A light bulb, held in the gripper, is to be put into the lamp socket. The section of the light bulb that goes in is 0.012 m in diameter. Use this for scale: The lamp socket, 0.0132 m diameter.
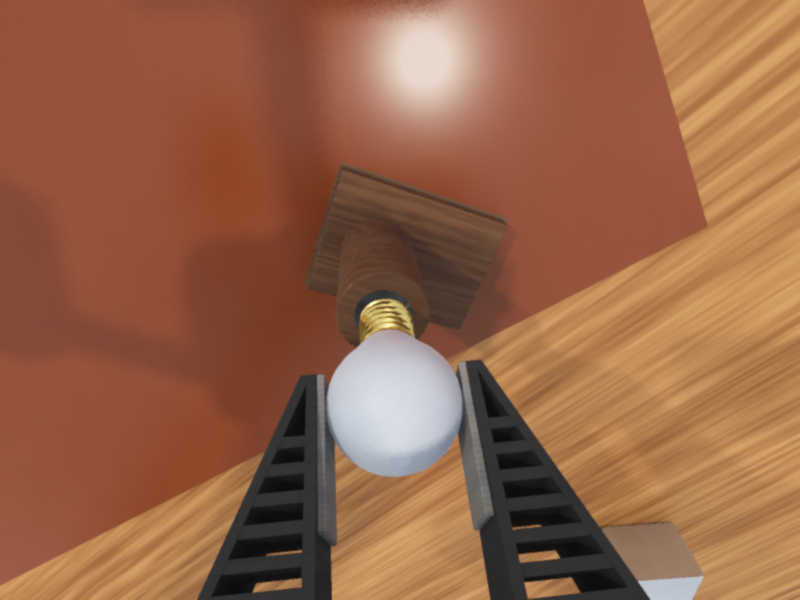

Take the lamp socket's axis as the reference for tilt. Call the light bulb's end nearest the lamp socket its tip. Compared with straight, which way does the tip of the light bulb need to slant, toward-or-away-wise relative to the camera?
Away from the camera
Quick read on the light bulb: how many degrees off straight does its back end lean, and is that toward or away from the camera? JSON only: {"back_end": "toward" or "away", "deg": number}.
{"back_end": "away", "deg": 7}
